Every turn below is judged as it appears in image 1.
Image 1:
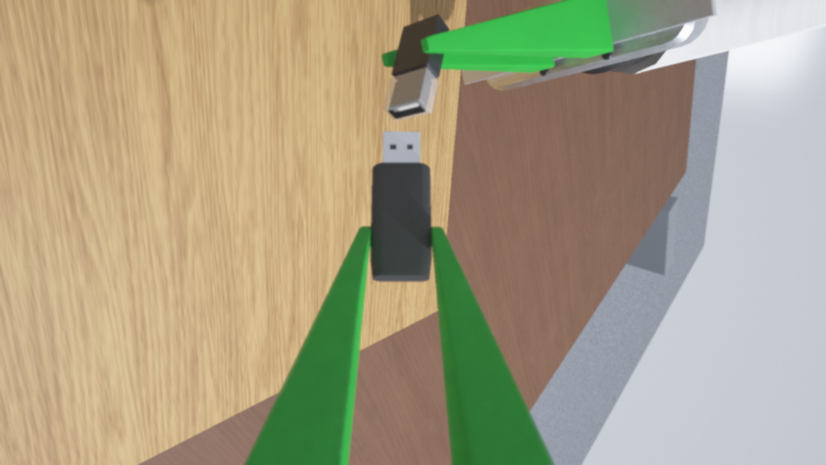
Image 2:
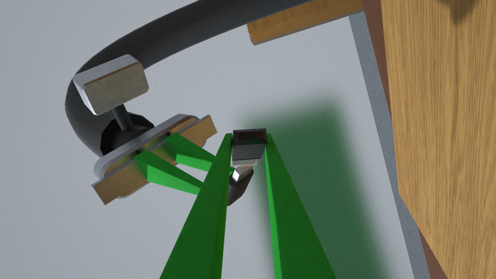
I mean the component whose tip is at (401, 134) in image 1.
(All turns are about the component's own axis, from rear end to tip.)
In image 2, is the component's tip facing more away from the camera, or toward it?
Toward
